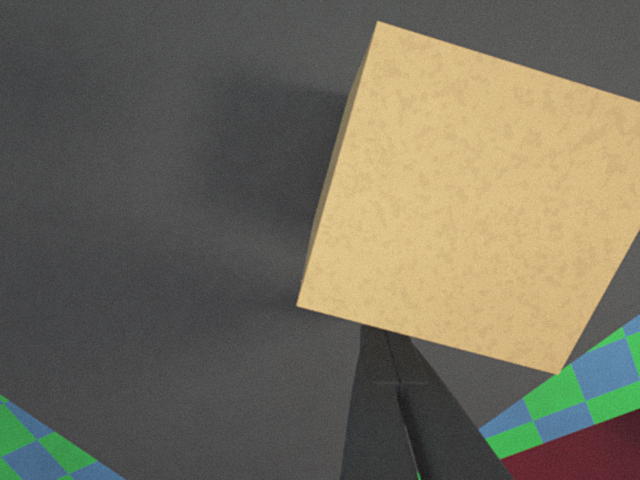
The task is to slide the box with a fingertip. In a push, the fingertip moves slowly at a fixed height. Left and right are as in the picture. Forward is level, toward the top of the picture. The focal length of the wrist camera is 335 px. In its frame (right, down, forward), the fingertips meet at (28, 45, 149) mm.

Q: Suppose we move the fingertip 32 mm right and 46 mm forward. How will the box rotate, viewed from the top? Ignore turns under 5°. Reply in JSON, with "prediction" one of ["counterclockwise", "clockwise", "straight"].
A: {"prediction": "counterclockwise"}

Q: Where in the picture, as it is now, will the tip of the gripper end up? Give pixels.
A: (468, 242)
